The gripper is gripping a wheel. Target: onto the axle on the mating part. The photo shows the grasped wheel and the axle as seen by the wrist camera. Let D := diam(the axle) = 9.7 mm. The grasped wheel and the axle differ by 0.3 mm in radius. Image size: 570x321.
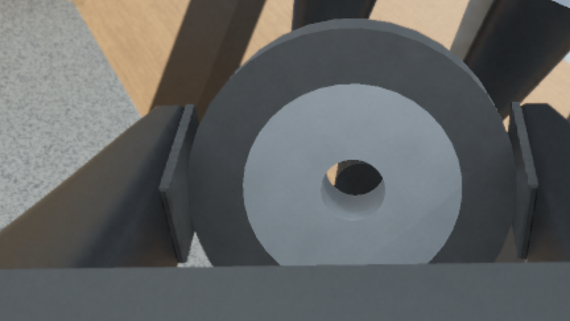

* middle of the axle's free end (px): x=361, y=189
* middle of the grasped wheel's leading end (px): x=355, y=167
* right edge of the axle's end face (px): x=388, y=192
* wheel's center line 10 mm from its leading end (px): x=353, y=189
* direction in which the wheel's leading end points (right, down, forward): [-0.03, -0.19, 0.98]
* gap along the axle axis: 2 mm
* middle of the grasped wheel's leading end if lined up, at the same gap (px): x=360, y=193
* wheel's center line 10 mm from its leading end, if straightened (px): x=353, y=189
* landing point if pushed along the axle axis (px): x=356, y=163

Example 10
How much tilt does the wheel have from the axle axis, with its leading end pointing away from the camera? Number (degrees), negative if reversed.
0.0

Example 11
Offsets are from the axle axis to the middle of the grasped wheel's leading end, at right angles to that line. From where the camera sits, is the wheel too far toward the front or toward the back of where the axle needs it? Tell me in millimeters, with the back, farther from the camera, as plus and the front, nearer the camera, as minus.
-5 mm
